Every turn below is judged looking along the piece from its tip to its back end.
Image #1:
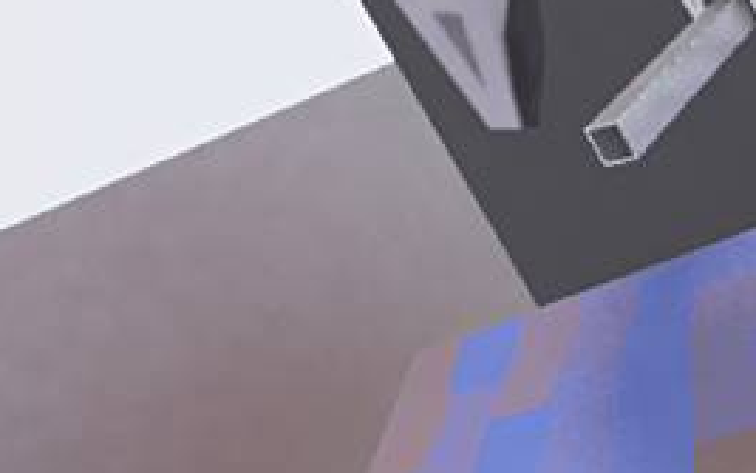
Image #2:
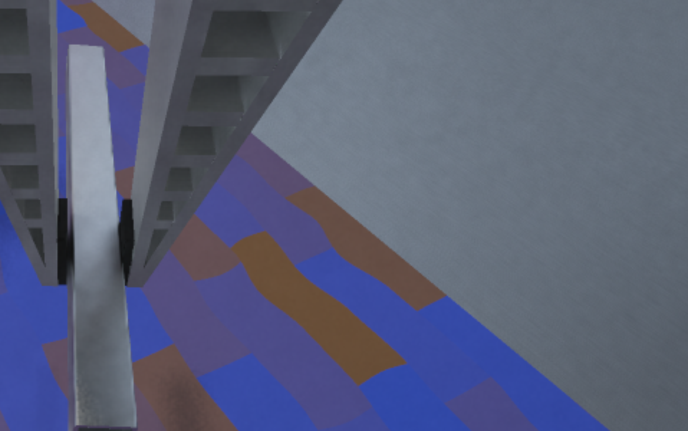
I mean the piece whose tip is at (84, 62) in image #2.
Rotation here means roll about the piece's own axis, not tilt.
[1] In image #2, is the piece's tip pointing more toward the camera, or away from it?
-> away
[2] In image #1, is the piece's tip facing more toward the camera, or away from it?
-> toward
